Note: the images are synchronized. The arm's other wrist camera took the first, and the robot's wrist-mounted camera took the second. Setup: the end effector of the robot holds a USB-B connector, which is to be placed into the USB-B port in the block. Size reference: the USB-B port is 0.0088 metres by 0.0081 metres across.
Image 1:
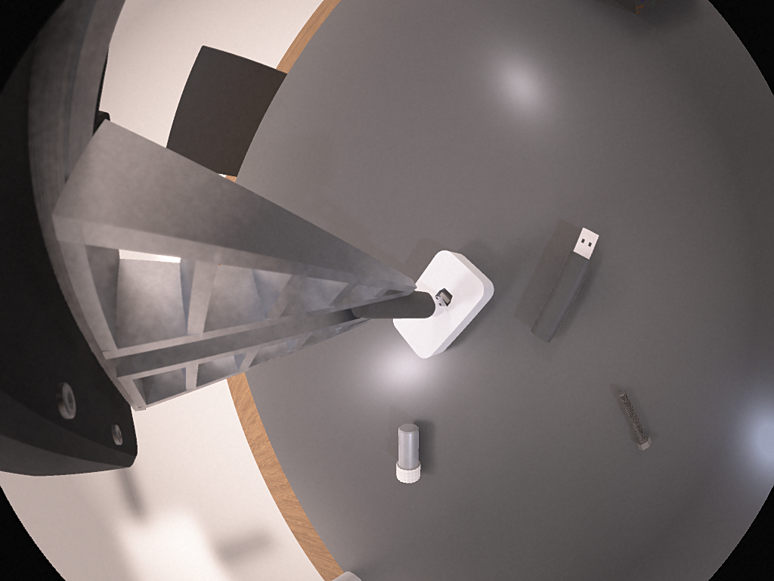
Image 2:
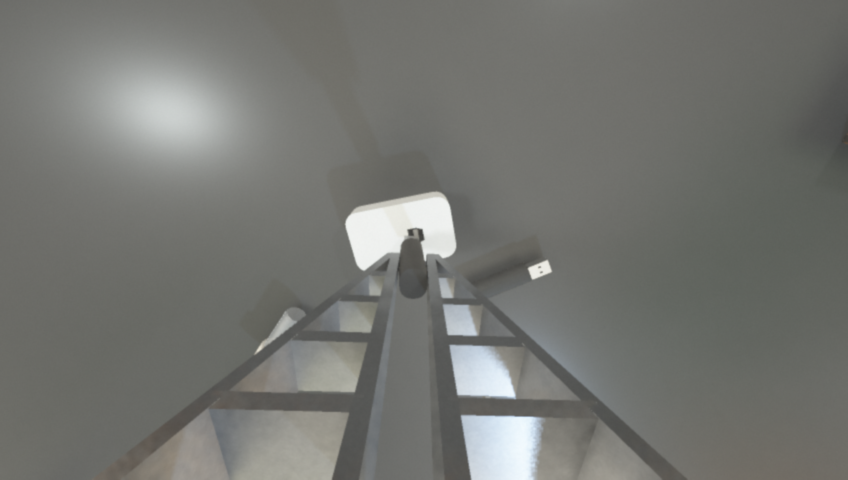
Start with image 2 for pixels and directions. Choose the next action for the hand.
Tilt the USB-B connector's rear end 4.8° away from the viewer, pivoting on its tip. Turn it 13.3° anticlockwise, as seen from its rear end. Move the USB-B connector 2.7 mm to the right and 2.9 mm toward the viewer. Then push it straight in.
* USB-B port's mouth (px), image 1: [443, 297]
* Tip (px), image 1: [439, 305]
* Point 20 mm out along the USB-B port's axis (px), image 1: [421, 299]
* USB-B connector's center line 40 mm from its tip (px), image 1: [383, 302]
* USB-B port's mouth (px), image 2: [416, 235]
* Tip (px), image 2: [410, 243]
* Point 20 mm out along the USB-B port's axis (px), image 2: [416, 249]
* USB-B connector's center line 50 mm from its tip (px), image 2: [413, 280]
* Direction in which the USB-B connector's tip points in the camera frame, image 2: [-0.04, -0.27, 0.96]
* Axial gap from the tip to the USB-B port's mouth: 3.7 mm
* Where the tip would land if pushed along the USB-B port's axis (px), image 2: [410, 240]
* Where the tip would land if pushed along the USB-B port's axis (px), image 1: [442, 305]

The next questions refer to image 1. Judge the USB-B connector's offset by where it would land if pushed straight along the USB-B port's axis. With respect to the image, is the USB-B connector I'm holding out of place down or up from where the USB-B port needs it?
down

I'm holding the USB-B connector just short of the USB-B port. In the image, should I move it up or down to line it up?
up
